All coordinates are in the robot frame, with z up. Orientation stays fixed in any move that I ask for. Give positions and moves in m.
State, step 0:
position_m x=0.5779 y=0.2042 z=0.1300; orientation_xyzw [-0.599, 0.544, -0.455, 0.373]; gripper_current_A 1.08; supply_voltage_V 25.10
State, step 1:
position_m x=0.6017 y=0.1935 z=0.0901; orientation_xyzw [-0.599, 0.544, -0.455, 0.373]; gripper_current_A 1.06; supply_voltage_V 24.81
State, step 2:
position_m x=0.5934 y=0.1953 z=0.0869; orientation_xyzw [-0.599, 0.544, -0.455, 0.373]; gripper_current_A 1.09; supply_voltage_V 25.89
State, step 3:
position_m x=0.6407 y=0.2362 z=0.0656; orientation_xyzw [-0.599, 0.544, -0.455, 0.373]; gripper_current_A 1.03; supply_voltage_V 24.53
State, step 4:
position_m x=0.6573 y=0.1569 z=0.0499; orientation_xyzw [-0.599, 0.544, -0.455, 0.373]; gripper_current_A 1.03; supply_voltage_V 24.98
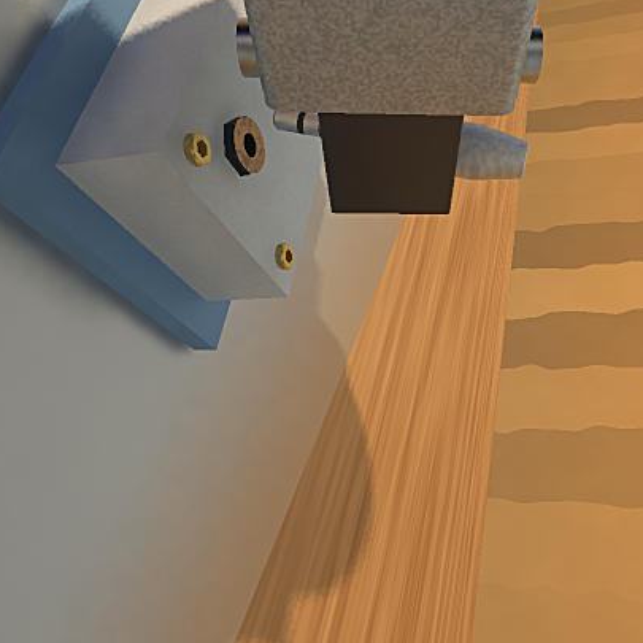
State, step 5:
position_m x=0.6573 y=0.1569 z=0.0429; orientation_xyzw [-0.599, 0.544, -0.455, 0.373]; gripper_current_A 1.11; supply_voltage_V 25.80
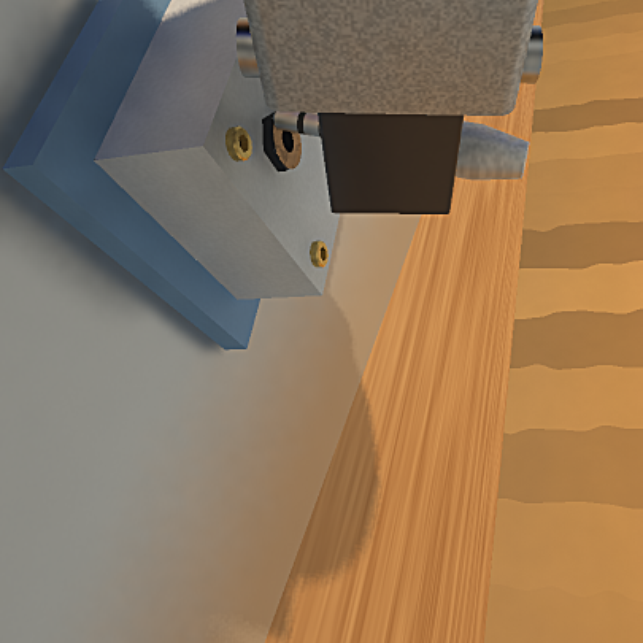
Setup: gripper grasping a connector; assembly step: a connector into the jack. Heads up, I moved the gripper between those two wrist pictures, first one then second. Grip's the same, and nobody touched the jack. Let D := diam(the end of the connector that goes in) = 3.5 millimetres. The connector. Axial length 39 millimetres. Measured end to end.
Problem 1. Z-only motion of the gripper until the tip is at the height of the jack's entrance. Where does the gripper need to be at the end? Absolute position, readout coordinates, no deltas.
x=0.6573 y=0.1569 z=0.0424

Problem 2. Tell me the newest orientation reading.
[-0.599, 0.544, -0.455, 0.373]
